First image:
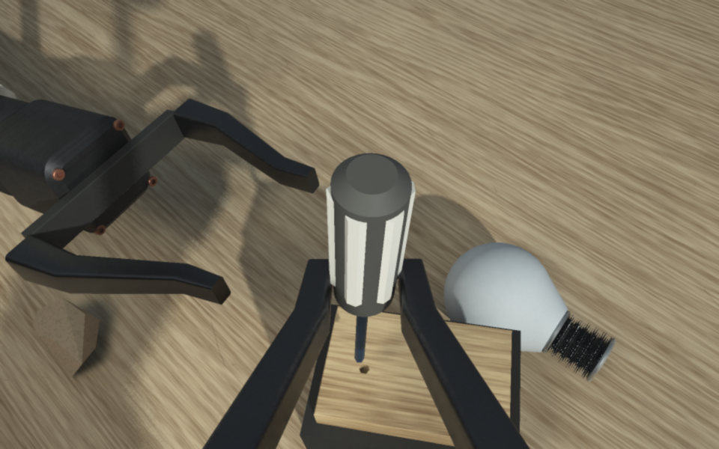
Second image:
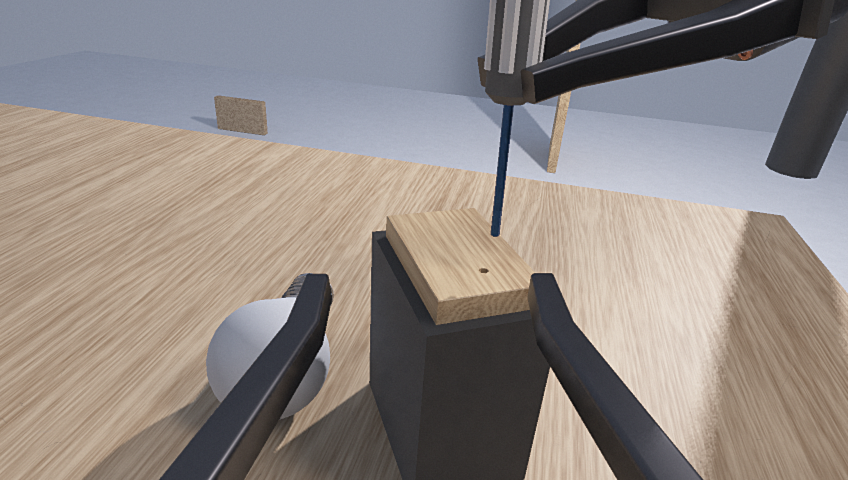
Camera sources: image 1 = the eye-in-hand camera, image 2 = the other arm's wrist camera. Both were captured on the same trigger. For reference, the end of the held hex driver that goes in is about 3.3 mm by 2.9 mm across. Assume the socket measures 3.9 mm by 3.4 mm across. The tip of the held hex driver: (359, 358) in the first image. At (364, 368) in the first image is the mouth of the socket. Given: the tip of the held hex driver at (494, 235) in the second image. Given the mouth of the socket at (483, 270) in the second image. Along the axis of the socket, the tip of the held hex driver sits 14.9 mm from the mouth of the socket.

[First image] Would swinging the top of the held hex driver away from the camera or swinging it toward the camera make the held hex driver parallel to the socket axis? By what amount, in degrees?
away, 1 deg

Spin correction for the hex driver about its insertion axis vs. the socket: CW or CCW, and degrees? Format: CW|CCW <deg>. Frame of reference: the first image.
CW 10

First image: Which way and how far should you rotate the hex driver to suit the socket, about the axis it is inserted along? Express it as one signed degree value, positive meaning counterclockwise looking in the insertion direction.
-10°

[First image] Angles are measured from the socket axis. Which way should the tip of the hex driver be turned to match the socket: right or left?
Right

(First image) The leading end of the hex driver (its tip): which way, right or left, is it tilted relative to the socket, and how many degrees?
Left, 4°

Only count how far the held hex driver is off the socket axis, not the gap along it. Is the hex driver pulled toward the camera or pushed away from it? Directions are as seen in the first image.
pulled

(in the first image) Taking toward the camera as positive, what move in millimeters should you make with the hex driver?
-2 mm
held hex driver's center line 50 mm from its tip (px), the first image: (364, 288)
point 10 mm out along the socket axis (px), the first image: (363, 358)
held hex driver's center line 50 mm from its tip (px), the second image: (510, 92)
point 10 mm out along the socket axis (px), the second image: (486, 247)
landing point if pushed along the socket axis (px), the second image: (489, 270)
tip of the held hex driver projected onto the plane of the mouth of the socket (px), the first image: (361, 374)

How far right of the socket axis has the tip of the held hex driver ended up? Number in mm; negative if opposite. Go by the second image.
+2

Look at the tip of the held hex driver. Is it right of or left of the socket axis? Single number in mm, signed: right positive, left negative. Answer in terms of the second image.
+2
